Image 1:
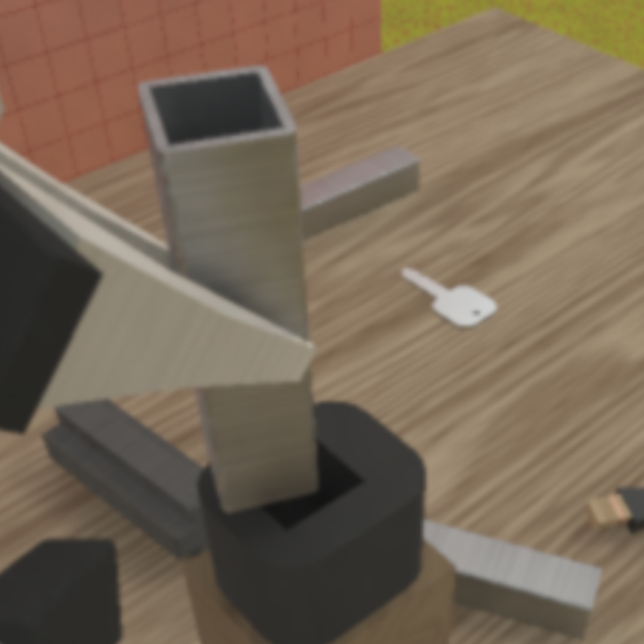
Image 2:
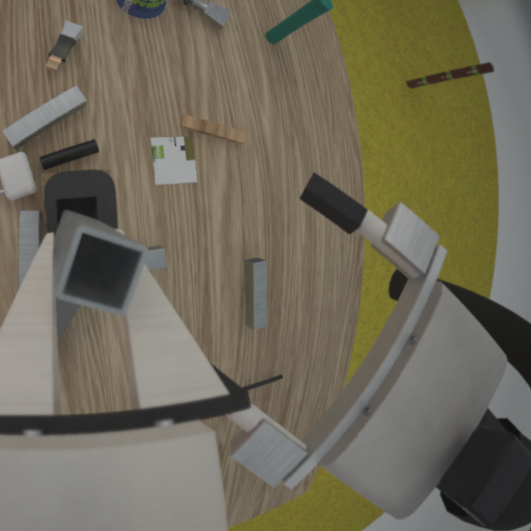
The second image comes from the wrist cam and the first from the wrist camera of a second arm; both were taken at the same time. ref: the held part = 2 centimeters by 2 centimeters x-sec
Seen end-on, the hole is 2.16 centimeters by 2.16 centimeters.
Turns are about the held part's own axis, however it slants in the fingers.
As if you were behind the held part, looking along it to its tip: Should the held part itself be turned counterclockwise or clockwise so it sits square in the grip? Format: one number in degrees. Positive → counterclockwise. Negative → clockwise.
22

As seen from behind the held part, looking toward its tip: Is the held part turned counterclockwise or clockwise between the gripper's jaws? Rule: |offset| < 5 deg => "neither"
Clockwise

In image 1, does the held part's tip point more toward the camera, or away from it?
Away

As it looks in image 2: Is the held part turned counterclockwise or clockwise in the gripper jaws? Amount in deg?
Clockwise, 22 deg

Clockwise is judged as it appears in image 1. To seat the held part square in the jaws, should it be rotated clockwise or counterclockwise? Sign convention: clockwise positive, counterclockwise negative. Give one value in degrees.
-22
